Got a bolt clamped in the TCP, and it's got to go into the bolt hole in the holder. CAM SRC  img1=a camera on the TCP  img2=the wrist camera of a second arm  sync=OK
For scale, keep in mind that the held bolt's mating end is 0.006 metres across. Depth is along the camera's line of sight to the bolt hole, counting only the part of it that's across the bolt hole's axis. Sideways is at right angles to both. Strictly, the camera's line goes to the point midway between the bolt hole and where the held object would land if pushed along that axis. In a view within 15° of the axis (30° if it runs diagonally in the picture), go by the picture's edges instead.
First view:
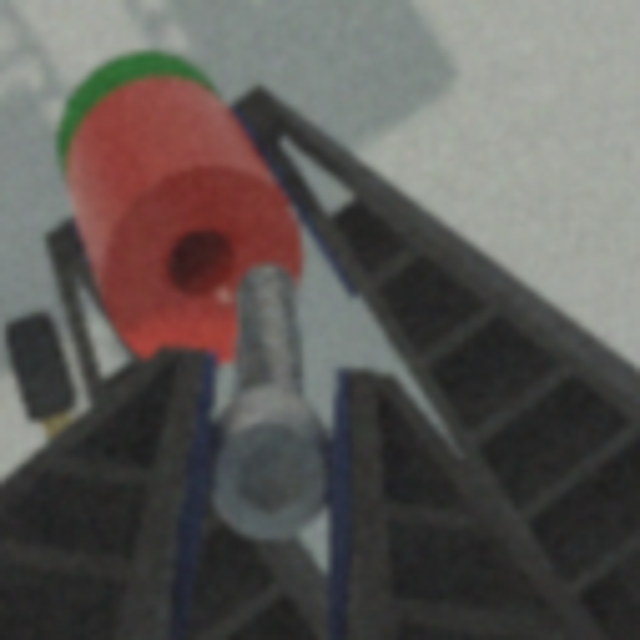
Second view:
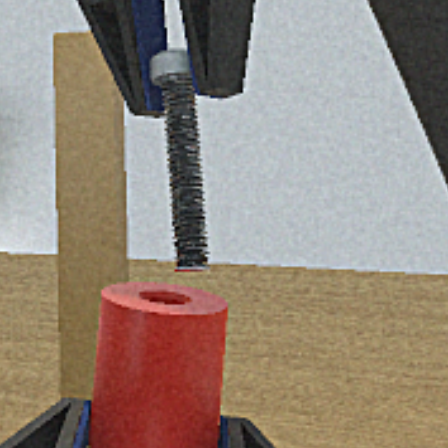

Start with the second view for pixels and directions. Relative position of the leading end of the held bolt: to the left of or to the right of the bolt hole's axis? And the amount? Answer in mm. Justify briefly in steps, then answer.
Leading end at (192, 270), bolt hole at (164, 297)
Gap along the axis ≈ 5.2 mm
Pushed straight in, it lands at (190, 304)
Its miss has a component of 25.9 px to the right
Scale that way ≈ 6.28 px/mm
Offset = 25.9 / 6.28 = 4.1 mm
Final answer: right, 4.1 mm
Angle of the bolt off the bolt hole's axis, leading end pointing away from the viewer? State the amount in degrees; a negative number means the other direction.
-15
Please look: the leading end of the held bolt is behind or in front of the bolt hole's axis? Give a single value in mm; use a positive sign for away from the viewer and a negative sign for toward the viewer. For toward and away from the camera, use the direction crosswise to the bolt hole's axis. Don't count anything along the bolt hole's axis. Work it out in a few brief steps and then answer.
The second view: leading end at (192, 270), bolt hole at (164, 297)
The first view: leading end at (267, 293), bolt hole at (204, 267)
Let g be the gap along the axis, d the offset away from the second view's camera, and s the offset to the right in the second view
s ≈ 4.1 mm
In the second view it looks 4.4 mm out along the axis: 0.97 g + 0.22 d = 4.4
In the first view it looks 4.8 mm out along the axis: 0.5 g - 0.86 d - 0.1 s = 4.8
Solving: g = 5.2 mm, d = -3.0 mm
Final answer: -3.0
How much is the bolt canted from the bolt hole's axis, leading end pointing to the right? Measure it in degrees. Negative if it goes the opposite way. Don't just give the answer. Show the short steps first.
Leading end at (192, 270)
30 mm back along its center line: (179, 89)
If it were straight, that would be at (207, 82)
The difference has a component of 28.1 px to the left
At about 6.01 px/mm, that's 28.1 / 6.01 = 4.7 mm
Its back end leans asin(4.7 / 30) = 9° that way, so its leading end points to the right
Final answer: 9
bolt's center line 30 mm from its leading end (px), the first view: (269, 440)
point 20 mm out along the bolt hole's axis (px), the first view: (257, 380)
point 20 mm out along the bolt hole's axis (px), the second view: (174, 173)
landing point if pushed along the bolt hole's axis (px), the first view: (253, 266)
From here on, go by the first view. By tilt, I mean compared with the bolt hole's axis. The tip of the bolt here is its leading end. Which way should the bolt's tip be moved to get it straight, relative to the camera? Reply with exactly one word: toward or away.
toward
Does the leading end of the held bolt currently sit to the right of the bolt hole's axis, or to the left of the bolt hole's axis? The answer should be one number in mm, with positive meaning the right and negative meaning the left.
4.4
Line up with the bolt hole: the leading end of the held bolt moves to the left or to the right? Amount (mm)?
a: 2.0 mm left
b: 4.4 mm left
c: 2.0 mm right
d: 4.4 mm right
b
